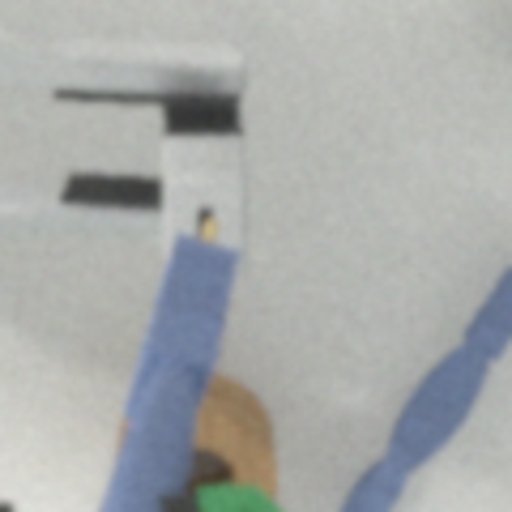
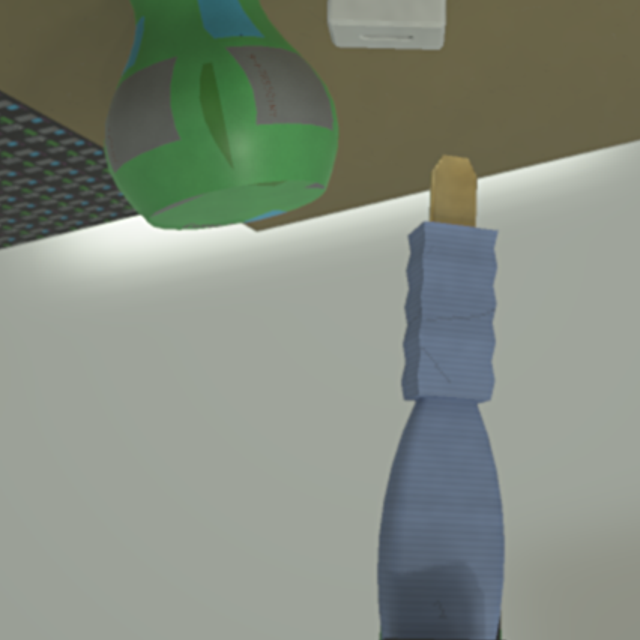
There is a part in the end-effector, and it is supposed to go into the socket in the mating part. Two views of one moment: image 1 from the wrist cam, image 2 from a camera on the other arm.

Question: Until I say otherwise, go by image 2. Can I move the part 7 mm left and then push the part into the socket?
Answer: Not yet. Swing the part's back end 9 degrees away from the camera, pivoting on its tip. Turn it 17 degrees counterclockwise, as seen from its back end. Then make that move, and guide it straight in.

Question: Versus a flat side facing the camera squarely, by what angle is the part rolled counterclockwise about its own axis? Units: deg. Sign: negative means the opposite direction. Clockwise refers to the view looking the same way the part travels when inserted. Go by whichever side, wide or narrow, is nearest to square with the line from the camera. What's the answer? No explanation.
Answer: -18
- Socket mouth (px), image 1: (206, 231)
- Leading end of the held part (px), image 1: (209, 230)
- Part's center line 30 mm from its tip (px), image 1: (150, 458)
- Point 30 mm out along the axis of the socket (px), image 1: (216, 432)
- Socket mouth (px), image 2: (386, 37)
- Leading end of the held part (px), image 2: (454, 157)
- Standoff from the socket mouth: 11 mm
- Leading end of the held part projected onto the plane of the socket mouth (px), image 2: (457, 39)
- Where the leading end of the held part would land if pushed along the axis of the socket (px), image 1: (205, 165)
